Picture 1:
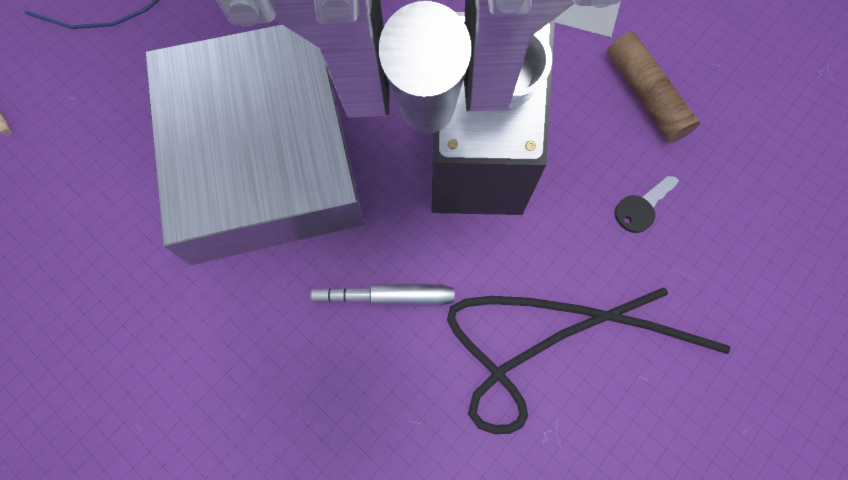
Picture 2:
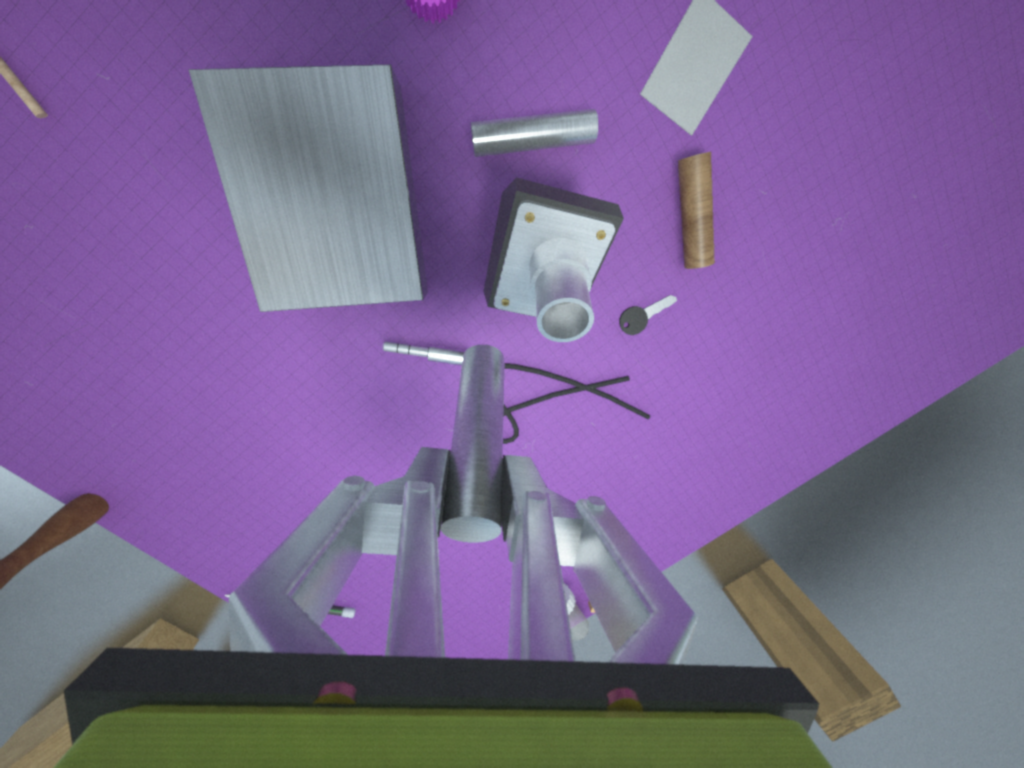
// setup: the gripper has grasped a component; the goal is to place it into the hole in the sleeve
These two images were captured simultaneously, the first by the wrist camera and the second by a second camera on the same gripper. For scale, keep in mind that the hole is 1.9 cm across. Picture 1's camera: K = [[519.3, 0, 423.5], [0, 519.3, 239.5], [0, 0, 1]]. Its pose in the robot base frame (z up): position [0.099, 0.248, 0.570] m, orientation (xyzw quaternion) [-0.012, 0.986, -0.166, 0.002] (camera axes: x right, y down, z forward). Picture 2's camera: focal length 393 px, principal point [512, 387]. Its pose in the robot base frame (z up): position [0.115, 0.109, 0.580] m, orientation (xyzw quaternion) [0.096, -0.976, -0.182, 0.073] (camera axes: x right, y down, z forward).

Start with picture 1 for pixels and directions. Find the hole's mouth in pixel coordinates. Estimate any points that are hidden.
[517, 60]

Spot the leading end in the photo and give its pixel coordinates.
[428, 106]

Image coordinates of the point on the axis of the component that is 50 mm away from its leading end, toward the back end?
[426, 72]

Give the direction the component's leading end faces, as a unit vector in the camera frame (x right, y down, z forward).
[0.02, -0.11, 0.99]

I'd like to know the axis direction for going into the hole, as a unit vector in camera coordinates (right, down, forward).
[0.01, -0.16, 0.99]

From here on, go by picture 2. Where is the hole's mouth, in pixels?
[565, 321]

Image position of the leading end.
[483, 360]

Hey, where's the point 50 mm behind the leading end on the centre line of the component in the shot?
[475, 469]

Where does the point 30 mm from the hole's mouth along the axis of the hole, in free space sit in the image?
[572, 376]

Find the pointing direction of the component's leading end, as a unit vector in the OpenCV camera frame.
[0.00, -0.72, 0.69]

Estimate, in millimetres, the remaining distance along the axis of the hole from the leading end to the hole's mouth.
13.0 mm

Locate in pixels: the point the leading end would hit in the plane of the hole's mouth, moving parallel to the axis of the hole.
[485, 338]

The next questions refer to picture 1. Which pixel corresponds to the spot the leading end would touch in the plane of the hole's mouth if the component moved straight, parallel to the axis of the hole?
[428, 110]

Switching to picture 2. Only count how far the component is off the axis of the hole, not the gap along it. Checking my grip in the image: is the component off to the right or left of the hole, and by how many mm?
Left, 32.8 mm

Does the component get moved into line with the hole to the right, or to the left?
right

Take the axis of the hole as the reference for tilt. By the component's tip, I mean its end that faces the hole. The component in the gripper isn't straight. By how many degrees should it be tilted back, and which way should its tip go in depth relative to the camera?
3°, tip toward the camera

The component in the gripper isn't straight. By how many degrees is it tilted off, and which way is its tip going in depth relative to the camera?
3°, tip away from the camera

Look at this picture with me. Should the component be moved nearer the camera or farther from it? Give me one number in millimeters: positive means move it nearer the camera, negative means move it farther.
+7.9 mm

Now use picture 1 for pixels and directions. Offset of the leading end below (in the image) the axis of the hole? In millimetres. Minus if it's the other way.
16.1

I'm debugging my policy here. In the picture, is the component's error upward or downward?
Downward
